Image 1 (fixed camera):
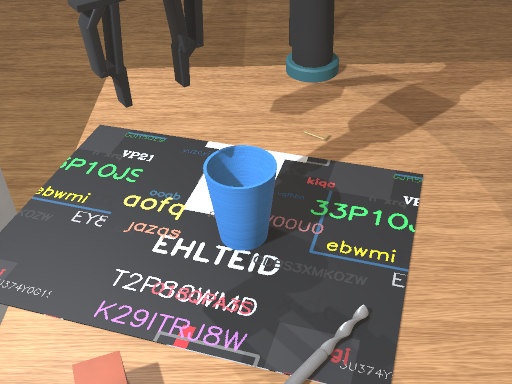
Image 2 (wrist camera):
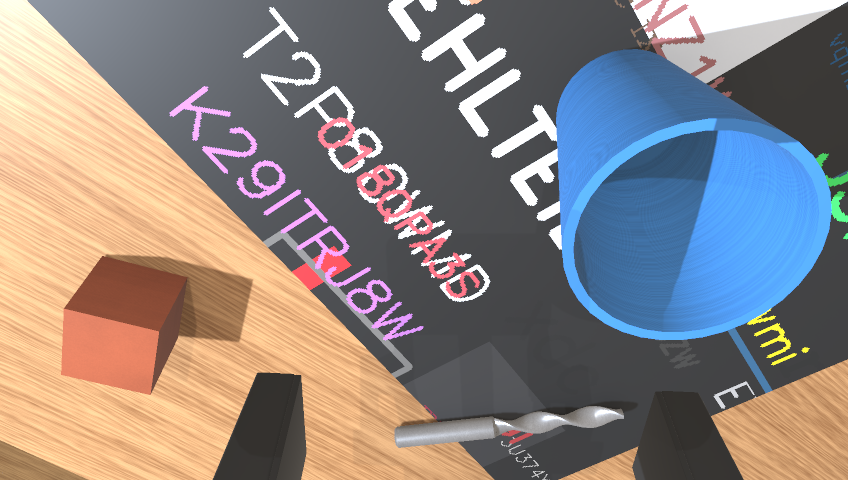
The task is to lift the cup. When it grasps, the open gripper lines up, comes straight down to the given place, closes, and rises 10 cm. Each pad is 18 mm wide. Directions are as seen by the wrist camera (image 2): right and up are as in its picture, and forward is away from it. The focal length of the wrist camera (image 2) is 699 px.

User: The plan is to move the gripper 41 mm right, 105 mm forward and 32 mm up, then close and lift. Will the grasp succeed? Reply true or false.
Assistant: true
